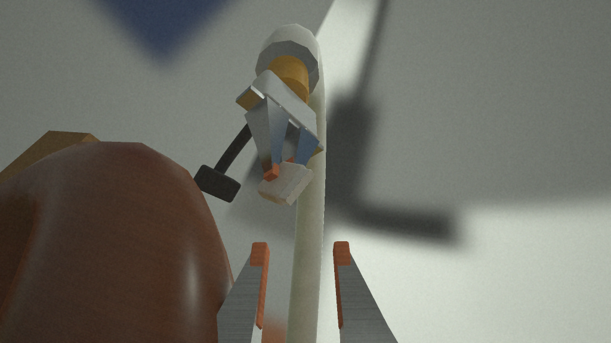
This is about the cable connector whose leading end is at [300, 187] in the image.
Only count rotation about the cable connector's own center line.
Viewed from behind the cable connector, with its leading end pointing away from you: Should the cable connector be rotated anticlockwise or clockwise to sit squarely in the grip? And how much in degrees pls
Clockwise, 16°
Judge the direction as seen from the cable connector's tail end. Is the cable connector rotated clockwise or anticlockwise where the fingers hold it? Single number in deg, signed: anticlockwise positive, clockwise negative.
+16
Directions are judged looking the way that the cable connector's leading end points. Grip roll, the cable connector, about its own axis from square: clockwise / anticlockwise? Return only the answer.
Anticlockwise
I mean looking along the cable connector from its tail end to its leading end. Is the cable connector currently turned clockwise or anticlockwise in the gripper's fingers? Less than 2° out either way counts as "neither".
Anticlockwise
